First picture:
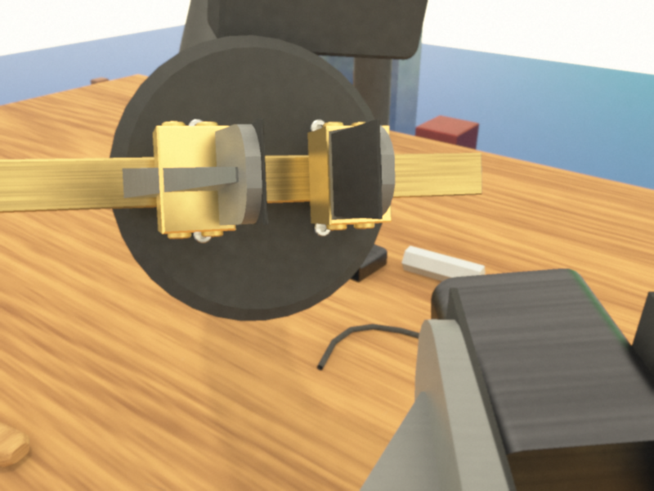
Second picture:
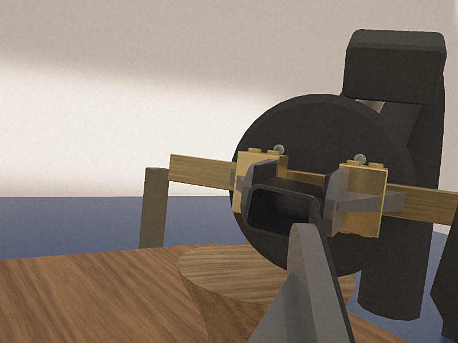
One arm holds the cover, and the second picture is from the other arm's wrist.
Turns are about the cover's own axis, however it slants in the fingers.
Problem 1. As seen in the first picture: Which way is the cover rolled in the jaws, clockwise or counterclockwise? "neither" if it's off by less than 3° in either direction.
Counterclockwise
